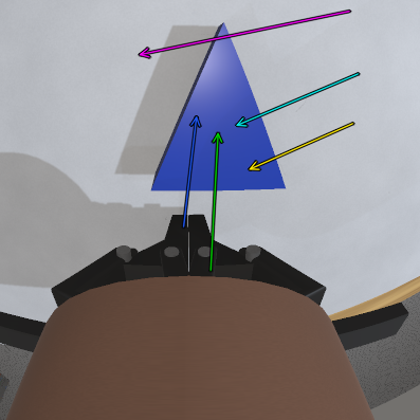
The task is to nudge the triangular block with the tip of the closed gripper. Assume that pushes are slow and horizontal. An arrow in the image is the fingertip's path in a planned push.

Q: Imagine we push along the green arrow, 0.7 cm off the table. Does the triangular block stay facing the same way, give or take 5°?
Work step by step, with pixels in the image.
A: The push goes from (210, 270) to (218, 133).
In the image, it goes mostly up.
The center of mass is at (219, 132).
The push's line passes through the center of mass.
Pushing up, through the center of mass, slides it with almost no turn.
Answer: Yes.
